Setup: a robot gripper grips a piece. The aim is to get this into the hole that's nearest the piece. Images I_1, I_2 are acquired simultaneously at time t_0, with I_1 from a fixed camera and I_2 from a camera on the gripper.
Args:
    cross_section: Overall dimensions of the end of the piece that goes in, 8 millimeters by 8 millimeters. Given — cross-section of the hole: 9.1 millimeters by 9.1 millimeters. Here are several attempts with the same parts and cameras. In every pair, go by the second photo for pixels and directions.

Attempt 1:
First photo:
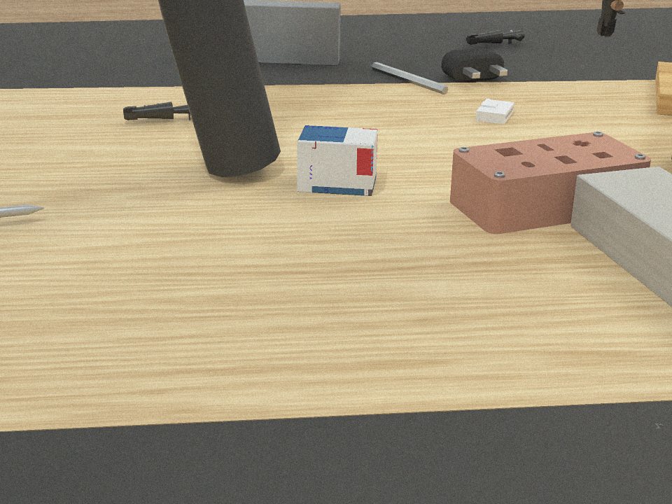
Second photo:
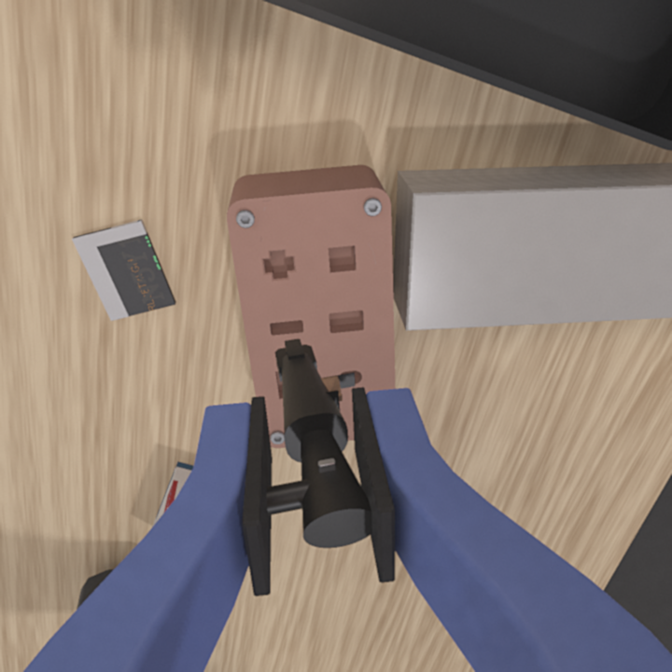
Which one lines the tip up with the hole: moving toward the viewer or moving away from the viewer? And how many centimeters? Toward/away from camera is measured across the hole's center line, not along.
0.36 cm away

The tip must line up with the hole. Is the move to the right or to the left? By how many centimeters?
0.30 cm left

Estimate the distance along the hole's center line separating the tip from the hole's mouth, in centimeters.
5.77

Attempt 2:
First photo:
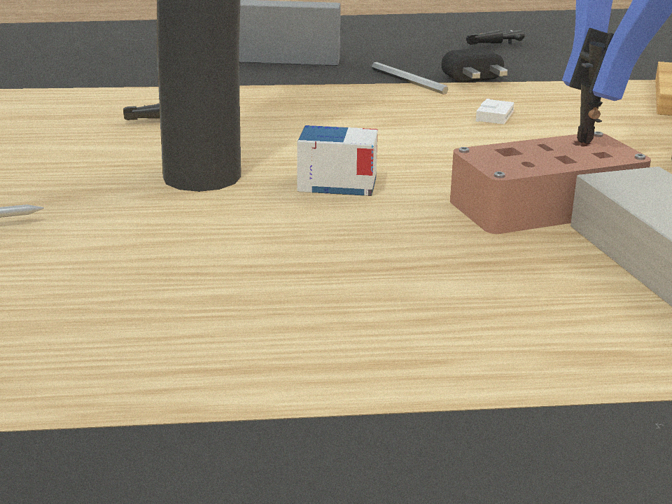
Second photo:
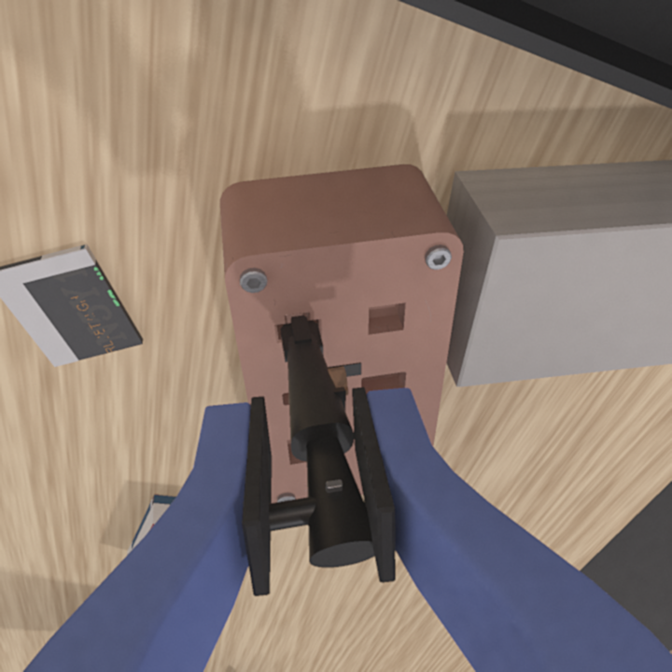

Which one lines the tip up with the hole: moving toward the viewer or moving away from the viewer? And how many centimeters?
0.20 cm away

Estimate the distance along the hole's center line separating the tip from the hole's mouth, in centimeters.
0.07
